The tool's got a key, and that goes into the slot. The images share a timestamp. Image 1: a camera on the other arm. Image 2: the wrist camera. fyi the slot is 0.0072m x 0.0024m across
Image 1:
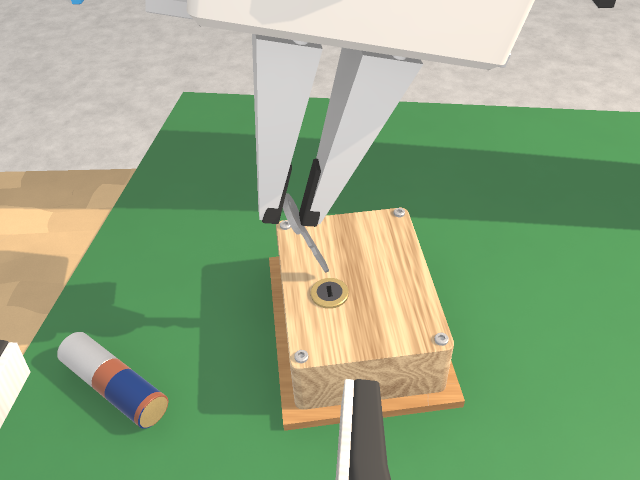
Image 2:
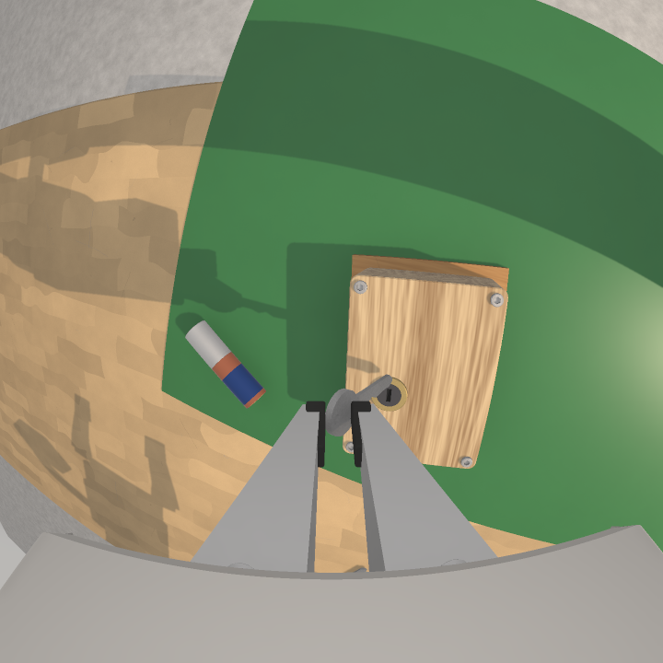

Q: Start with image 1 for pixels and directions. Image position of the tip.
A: (327, 270)

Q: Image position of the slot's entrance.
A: (329, 291)

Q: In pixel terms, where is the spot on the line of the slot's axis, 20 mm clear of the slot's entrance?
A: (328, 263)

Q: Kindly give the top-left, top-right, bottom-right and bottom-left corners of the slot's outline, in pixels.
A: (326, 286), (331, 285), (332, 296), (328, 297)

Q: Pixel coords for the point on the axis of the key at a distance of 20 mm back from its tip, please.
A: (311, 245)

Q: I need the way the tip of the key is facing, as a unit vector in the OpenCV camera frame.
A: [0.38, 0.64, 0.66]

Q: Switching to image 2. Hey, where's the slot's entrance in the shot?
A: (388, 395)

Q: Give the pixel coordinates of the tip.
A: (390, 379)

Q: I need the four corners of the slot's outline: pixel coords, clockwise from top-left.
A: (387, 388), (391, 389), (390, 401), (385, 401)

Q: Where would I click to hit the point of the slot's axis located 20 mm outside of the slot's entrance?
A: (383, 413)

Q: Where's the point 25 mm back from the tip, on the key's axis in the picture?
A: (364, 397)

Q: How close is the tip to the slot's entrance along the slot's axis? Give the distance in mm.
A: 4 mm

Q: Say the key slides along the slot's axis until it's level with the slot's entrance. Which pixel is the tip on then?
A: (391, 376)

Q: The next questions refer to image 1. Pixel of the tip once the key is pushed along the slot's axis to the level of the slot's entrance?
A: (327, 275)

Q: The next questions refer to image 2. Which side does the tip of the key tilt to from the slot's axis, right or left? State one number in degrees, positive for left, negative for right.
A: -20

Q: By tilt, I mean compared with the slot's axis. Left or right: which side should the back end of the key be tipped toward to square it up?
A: Right

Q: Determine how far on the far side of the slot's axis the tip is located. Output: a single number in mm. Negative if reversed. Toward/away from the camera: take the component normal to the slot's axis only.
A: -10

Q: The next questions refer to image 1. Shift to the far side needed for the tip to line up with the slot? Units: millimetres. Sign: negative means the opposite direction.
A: -11

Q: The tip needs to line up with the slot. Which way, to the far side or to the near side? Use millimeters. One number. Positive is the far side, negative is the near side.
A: -11
